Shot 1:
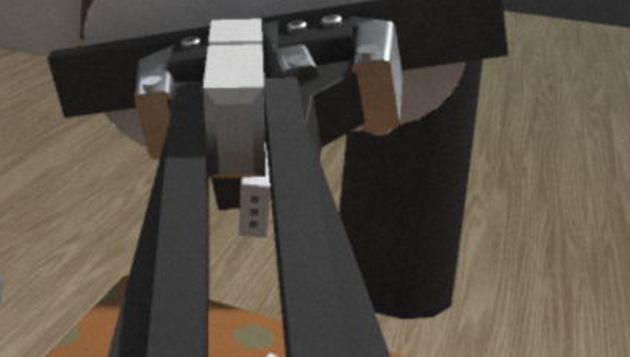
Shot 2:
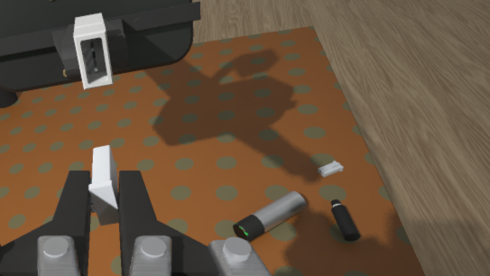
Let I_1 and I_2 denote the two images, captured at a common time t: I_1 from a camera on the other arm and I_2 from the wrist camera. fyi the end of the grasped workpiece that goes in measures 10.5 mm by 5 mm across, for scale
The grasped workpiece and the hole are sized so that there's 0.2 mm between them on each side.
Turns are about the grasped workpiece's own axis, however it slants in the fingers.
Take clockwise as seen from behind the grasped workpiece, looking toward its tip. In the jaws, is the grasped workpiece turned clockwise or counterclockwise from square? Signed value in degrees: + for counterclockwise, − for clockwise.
13.0

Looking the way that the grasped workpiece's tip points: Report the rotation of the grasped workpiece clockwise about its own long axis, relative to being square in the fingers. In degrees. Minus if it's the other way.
-13.0

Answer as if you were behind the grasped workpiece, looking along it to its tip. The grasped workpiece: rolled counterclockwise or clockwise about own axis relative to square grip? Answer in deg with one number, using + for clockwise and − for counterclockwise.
-13.0
